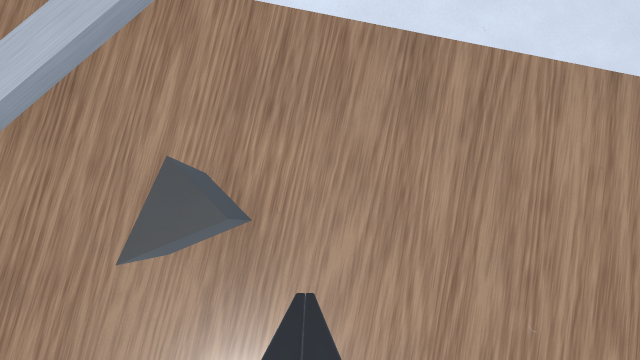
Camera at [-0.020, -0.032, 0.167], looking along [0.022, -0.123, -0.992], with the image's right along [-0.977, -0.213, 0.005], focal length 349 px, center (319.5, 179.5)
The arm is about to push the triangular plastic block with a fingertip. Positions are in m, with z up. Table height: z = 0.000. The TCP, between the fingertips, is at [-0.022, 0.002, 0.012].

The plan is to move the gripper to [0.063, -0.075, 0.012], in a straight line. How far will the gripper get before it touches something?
About 0.039 m

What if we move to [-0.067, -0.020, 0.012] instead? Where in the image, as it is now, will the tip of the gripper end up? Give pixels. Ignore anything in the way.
[416, 274]

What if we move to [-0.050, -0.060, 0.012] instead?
[396, 176]
